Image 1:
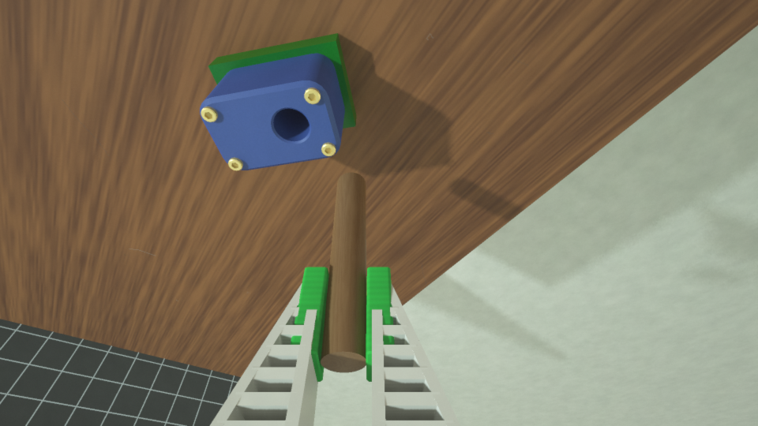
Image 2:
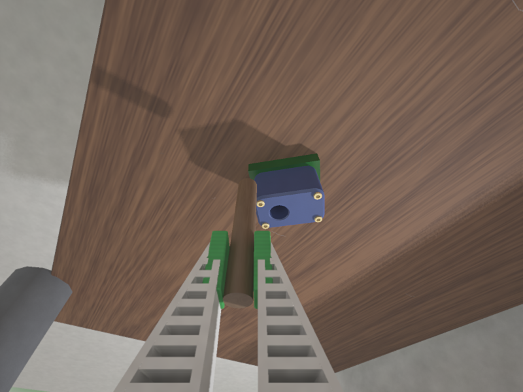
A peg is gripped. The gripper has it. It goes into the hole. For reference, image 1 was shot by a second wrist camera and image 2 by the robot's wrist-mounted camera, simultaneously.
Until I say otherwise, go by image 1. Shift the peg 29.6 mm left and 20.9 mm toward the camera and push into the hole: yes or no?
Yes. It's already straight, so go ahead.
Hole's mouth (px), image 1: [291, 126]
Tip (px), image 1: [351, 184]
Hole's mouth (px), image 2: [279, 213]
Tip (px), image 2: [247, 185]
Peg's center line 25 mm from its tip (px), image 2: [245, 209]
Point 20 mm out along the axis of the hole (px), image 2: [281, 232]
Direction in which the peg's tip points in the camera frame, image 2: [0.02, -0.62, 0.78]
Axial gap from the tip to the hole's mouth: 2.0 mm
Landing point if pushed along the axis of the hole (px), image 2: [247, 184]
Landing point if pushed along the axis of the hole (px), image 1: [351, 181]
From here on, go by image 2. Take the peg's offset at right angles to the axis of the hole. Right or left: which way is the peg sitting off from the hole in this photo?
left
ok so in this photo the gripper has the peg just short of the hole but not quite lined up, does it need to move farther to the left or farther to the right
farther to the right
